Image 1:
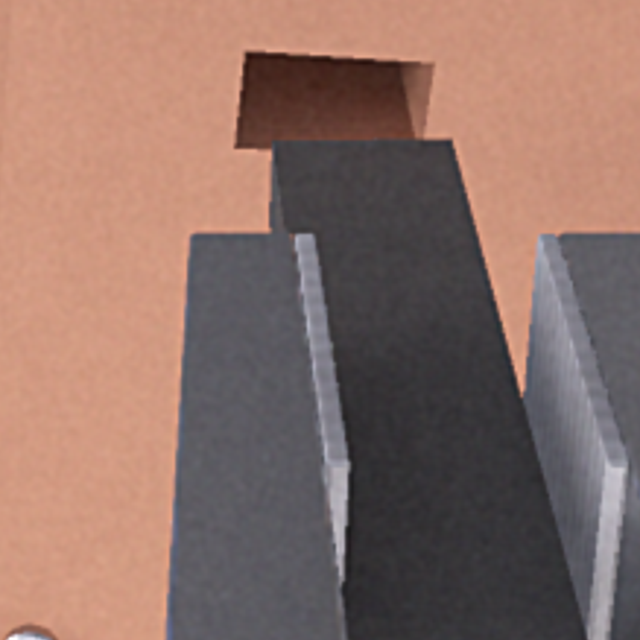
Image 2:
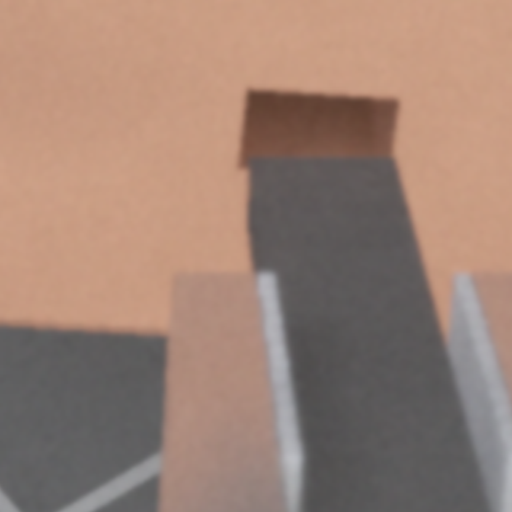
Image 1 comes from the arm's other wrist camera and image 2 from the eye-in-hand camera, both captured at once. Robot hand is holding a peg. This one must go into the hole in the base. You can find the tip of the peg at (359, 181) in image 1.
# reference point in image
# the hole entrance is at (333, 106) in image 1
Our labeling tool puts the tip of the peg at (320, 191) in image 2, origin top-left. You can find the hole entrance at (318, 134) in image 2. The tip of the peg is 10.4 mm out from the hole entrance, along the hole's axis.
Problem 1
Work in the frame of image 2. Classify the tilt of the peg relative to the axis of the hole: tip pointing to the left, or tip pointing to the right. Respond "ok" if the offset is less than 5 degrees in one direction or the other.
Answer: ok
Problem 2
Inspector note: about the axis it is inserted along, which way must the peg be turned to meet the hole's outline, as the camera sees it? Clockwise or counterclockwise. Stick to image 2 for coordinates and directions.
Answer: clockwise
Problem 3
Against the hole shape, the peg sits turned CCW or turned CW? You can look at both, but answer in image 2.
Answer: CCW
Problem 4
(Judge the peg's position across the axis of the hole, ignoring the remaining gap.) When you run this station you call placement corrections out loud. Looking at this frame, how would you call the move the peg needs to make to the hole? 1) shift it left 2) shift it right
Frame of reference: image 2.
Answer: 2
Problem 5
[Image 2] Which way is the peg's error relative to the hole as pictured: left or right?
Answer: Left
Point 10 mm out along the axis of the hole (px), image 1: (346, 178)
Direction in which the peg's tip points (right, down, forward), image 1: [-0.01, -0.49, 0.87]
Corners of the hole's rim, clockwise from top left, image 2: (246, 88), (400, 98), (388, 178), (237, 169)
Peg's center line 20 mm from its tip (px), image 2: (345, 320)
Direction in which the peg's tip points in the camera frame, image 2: [0.01, -0.48, 0.88]
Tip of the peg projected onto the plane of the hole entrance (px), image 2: (308, 134)
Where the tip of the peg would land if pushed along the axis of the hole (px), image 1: (346, 105)
